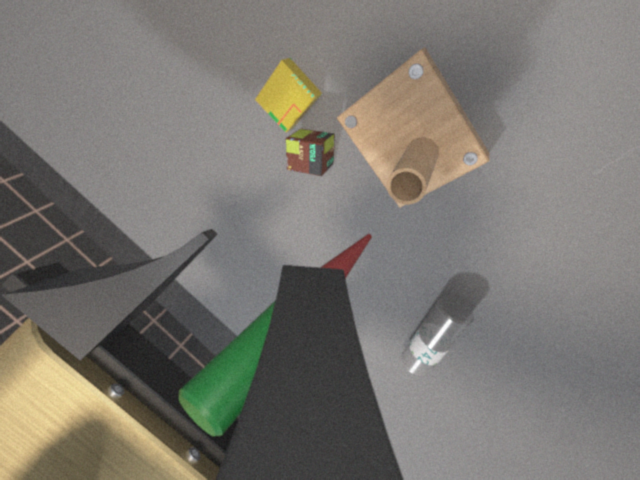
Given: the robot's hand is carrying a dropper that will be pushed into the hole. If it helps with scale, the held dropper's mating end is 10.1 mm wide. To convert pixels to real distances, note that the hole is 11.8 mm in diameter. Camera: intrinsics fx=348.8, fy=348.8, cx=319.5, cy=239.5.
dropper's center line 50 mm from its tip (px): (275, 334)
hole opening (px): (406, 186)
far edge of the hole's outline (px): (399, 199)
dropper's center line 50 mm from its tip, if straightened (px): (311, 344)
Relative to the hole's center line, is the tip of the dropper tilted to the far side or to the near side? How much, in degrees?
near side, 7°
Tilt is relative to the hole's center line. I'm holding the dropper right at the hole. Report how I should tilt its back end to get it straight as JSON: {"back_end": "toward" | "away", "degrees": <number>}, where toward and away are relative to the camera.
{"back_end": "toward", "degrees": 7}
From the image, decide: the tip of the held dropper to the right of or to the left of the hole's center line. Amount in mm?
left, 3.7 mm
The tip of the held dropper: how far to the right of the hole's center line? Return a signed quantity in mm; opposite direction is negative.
-3.7
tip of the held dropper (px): (369, 236)
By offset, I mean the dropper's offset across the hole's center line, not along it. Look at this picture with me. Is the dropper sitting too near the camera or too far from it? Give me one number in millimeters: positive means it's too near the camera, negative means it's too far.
-12.5 mm
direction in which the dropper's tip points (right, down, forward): [0.57, -0.50, 0.65]
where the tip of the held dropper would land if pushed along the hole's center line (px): (383, 209)
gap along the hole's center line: 20.8 mm
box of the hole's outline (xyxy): [390, 171, 422, 201]
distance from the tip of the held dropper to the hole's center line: 13.1 mm
